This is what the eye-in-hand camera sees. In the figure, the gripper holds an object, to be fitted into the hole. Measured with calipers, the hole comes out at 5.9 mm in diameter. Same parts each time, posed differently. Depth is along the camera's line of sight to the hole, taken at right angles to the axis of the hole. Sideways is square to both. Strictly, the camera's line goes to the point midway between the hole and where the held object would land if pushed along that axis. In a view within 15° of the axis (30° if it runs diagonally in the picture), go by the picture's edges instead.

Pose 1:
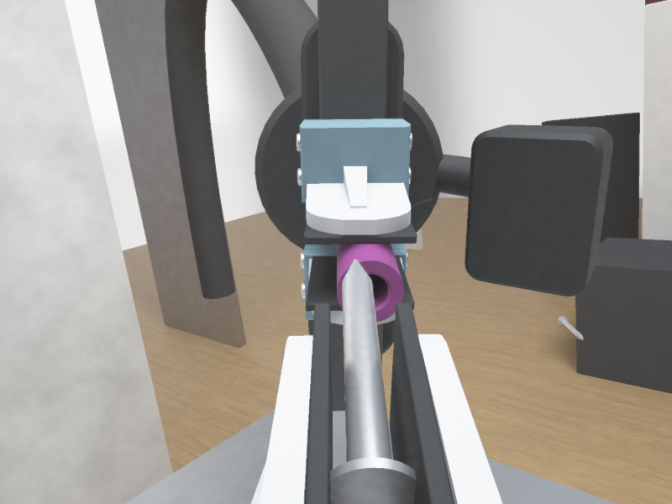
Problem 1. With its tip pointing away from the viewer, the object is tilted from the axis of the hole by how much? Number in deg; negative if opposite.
-12

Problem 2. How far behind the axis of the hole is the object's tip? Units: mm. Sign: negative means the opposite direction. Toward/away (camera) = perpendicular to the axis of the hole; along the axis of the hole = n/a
-6.3
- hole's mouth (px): [370, 292]
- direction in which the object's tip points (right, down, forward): [-0.01, -0.50, 0.86]
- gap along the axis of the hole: 2.2 mm

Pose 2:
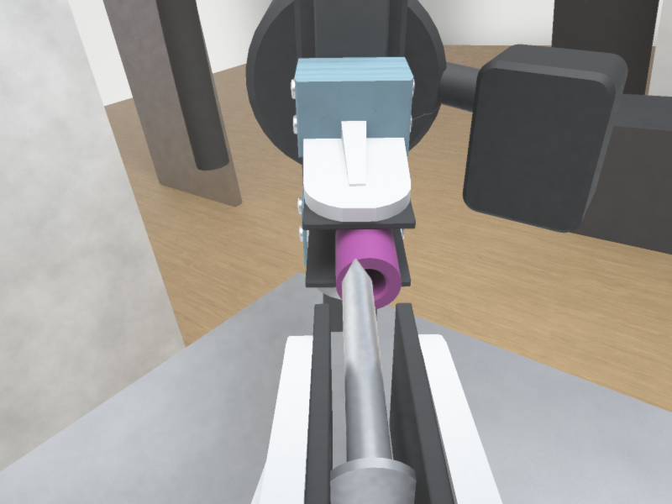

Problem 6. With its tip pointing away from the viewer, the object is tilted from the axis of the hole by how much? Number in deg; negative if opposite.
3

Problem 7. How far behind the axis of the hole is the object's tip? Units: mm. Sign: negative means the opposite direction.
-7.1
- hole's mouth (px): [368, 285]
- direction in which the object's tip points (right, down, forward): [-0.01, -0.50, 0.86]
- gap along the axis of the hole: 3.0 mm

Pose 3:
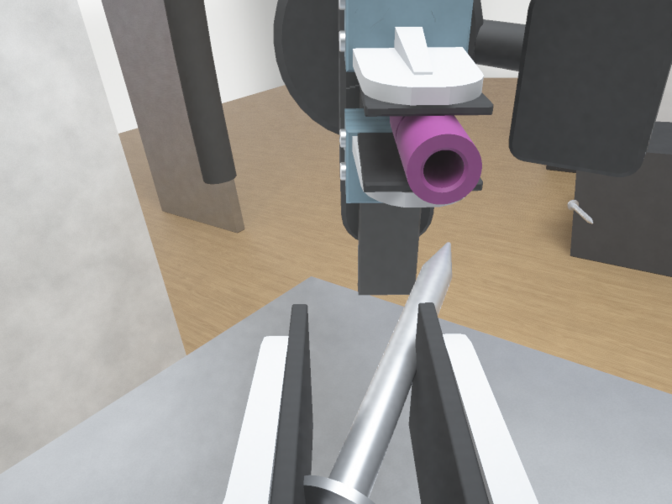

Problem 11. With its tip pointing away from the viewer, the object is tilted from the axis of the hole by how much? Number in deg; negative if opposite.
-1

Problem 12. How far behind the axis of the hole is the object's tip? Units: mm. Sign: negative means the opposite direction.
8.6
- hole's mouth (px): [444, 170]
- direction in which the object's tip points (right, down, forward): [0.40, -0.63, 0.67]
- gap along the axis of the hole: 4.9 mm

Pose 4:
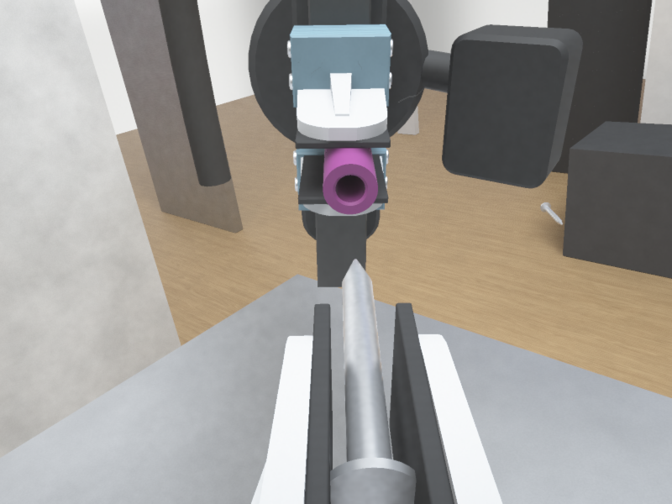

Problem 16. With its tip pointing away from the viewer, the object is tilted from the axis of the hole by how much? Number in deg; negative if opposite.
0

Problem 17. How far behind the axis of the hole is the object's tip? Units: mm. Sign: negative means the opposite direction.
0.0
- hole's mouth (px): [350, 189]
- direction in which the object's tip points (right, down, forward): [-0.01, -0.50, 0.86]
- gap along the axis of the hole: 26.8 mm
